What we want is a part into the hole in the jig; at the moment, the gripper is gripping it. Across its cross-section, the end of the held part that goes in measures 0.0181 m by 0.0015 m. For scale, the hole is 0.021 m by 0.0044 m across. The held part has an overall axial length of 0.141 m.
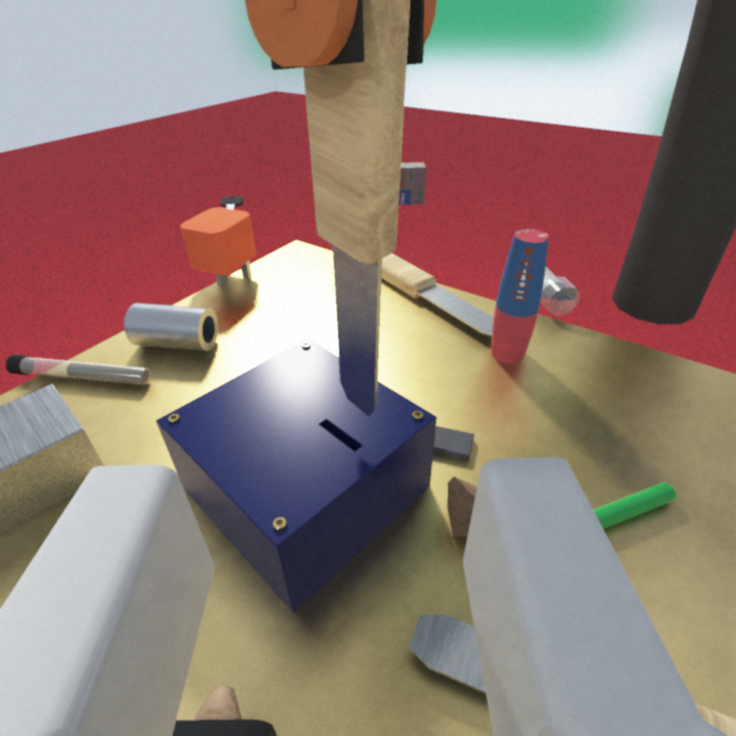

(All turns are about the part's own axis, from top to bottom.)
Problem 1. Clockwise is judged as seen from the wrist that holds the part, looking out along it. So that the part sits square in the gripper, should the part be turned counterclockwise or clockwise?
Counterclockwise
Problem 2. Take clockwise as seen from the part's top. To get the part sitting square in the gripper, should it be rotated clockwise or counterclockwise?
Counterclockwise
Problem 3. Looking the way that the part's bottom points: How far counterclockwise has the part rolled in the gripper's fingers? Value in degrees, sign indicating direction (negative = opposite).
-7
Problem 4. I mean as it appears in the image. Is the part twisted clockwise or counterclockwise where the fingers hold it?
Clockwise
